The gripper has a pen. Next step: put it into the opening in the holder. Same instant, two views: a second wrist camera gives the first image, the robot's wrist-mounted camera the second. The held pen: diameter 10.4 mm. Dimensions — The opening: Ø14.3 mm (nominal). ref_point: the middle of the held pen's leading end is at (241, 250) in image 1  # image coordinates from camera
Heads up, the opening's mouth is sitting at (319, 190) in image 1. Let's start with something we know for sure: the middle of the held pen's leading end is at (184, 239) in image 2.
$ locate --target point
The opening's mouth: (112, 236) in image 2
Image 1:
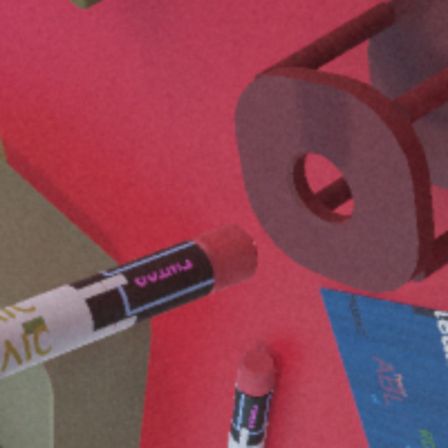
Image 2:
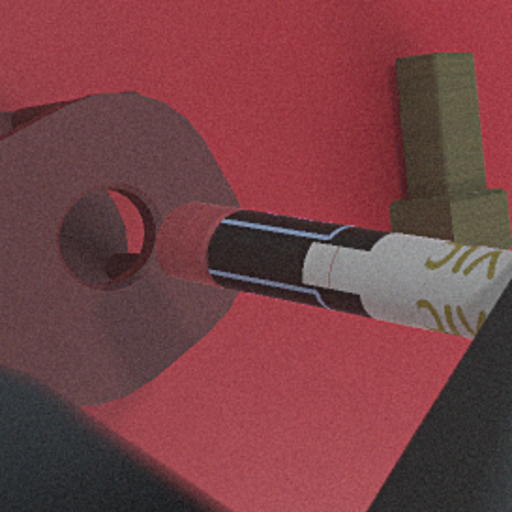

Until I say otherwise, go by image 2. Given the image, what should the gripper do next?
Swing the pen's tail end 8 degrees toward the top of the picture and 7 degrees toward the viewer, pivoting on its leading end. Move the pen 2 mm away from the viewer. Then guide it straight in.

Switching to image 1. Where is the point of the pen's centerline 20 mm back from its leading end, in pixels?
(149, 286)

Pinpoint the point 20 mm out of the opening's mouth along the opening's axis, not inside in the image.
(236, 242)

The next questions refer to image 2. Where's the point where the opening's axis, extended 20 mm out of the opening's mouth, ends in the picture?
(194, 233)

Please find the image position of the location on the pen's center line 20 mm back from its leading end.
(294, 259)

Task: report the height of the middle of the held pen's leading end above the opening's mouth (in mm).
21

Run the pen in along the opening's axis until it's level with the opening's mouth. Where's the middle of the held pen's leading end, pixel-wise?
(98, 241)

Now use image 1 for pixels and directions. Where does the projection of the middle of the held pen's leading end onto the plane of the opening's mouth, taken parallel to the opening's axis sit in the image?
(328, 195)

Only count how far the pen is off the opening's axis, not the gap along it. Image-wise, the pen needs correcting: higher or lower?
Higher

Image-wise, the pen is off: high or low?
Low
